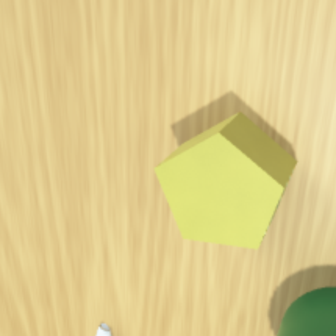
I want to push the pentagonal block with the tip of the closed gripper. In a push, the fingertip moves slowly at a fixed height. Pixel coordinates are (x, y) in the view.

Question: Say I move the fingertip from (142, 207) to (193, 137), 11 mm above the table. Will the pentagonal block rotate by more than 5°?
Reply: Yes
